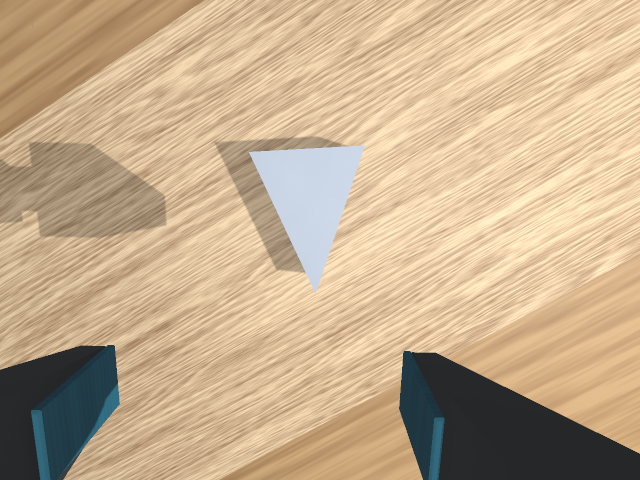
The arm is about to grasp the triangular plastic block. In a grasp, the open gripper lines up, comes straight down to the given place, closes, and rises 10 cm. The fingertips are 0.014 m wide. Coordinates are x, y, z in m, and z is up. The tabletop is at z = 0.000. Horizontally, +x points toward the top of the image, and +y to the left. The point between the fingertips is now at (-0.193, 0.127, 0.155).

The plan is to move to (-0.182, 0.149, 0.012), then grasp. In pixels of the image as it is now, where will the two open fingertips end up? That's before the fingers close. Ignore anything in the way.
(204, 224) and (311, 227)

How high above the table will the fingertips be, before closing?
0.012 m

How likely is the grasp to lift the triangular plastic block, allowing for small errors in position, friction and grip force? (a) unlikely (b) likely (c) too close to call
a

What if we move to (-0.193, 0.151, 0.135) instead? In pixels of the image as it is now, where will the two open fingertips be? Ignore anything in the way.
(68, 334) and (296, 338)

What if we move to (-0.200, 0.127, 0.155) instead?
(121, 402) and (399, 407)
